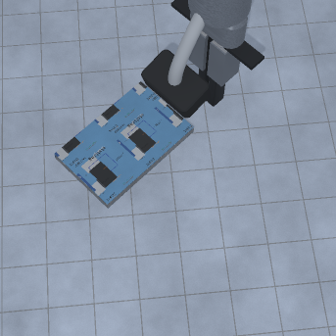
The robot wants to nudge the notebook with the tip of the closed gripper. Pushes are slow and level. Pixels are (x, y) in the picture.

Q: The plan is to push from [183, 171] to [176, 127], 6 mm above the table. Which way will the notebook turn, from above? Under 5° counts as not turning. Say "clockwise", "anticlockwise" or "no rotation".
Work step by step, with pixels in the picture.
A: In the picture, it goes mostly up.
The center of mass is at [124, 142].
The push's line passes right of the center of mass.
Pushing up, right of the center of mass, turns it counterclockwise.
Answer: anticlockwise
